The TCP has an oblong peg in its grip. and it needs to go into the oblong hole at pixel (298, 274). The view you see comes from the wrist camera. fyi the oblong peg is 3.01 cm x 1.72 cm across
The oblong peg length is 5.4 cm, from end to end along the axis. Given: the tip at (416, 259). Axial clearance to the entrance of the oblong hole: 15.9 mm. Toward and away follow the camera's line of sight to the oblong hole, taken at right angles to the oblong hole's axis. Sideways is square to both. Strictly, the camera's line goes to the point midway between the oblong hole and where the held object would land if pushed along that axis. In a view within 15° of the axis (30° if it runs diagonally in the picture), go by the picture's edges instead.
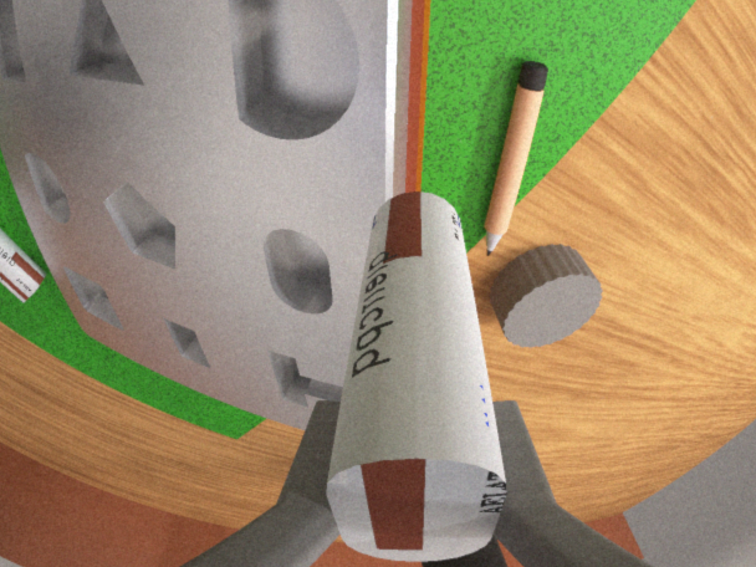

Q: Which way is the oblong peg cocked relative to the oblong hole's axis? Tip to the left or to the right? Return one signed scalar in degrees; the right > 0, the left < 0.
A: -7
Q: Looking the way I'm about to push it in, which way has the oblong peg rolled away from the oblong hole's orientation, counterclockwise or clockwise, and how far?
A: Counterclockwise, 3°.
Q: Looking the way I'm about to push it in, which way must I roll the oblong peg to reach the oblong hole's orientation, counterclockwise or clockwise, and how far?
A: Clockwise, 3°.
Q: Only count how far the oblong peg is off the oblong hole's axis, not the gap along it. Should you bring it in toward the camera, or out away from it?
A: Out away from it
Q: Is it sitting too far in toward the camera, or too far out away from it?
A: Too far in toward the camera
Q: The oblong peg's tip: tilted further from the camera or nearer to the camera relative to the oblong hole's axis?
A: Further
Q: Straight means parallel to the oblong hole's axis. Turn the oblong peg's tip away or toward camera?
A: toward
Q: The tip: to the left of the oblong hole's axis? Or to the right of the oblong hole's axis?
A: Right
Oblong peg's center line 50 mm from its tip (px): (416, 490)
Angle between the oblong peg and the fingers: 0°
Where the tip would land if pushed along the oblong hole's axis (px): (430, 213)
